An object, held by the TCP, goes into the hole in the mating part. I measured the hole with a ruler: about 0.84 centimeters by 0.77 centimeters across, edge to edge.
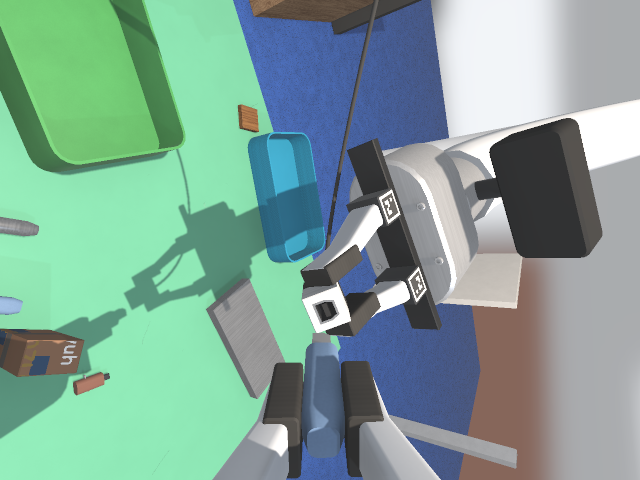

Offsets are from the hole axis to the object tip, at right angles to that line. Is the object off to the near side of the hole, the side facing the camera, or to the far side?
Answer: far
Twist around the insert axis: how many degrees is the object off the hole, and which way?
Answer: 20°, clockwise
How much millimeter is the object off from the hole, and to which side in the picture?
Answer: 2.6 mm to the left
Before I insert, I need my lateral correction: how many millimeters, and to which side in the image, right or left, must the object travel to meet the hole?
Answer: 2.6 mm, right
